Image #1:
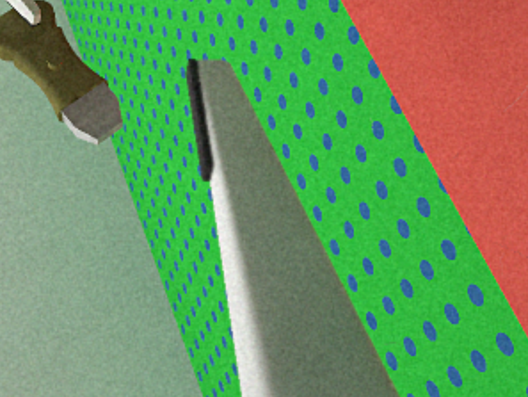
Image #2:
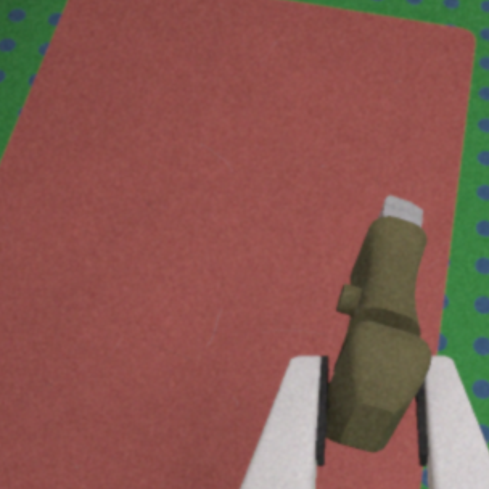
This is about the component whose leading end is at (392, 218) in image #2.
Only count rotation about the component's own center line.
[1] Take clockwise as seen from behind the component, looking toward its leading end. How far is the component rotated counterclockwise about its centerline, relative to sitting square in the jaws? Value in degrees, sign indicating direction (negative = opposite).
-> -18
